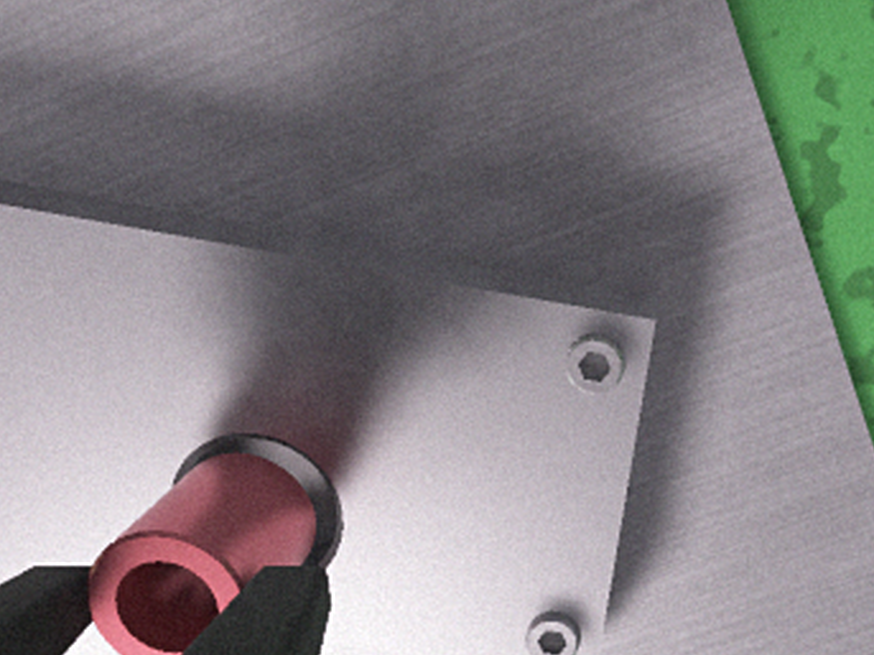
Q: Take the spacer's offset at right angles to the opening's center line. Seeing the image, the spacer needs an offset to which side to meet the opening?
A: The right
